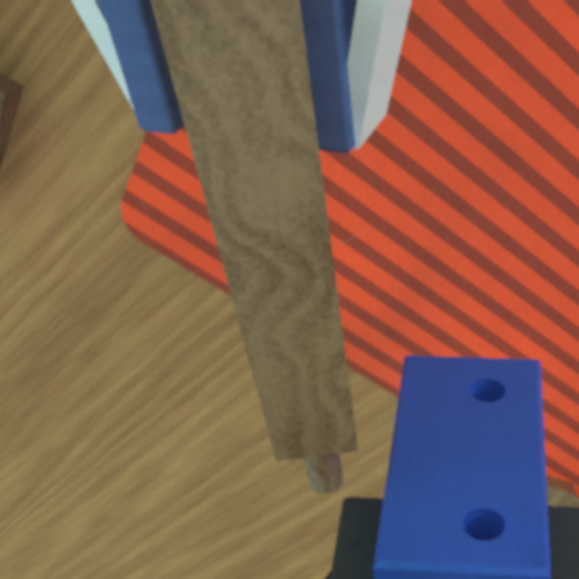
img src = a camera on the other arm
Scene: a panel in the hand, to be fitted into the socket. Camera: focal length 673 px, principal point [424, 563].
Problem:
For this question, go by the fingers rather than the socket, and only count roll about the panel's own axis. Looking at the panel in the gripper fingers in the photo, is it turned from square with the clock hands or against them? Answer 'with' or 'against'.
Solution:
against
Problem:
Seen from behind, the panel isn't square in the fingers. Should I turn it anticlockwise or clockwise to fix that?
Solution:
clockwise
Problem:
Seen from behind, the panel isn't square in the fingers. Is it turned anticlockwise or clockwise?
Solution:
anticlockwise
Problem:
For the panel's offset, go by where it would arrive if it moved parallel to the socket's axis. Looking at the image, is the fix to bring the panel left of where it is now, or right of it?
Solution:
The fix is to bring it right.
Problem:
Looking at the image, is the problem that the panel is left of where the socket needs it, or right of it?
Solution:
It's left of it.
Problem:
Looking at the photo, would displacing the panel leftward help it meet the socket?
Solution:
No
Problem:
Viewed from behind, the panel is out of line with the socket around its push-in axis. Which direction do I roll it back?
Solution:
Clockwise
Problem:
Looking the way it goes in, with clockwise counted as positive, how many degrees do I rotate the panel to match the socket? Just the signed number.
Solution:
+13
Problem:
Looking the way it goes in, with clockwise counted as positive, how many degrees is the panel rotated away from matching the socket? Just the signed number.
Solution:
-13
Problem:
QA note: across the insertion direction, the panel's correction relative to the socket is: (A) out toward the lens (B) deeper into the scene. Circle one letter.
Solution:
A
